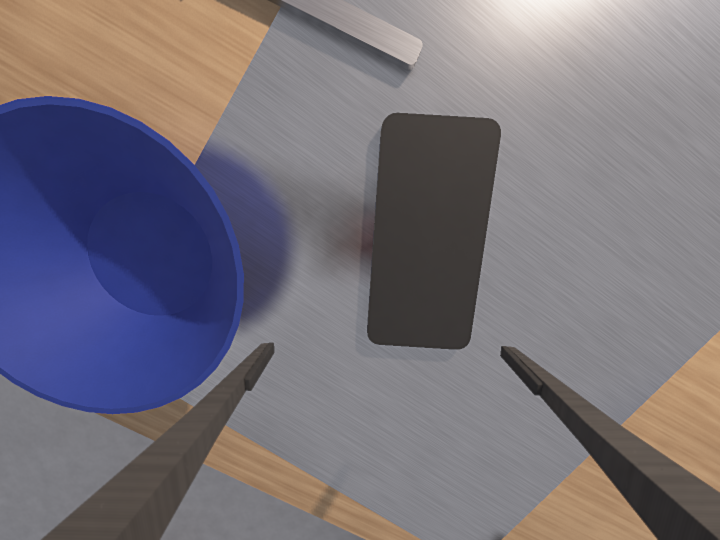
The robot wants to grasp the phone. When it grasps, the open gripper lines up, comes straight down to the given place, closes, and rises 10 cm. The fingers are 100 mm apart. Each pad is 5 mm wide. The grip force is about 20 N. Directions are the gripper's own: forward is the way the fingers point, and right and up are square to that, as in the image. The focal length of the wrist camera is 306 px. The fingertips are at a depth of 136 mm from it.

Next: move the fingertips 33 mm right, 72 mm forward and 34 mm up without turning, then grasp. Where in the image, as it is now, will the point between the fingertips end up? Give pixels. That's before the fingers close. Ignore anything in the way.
[431, 249]

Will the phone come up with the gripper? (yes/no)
yes

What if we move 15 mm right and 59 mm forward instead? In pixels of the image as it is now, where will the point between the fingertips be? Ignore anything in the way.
[404, 305]

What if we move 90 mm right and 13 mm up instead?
[596, 324]
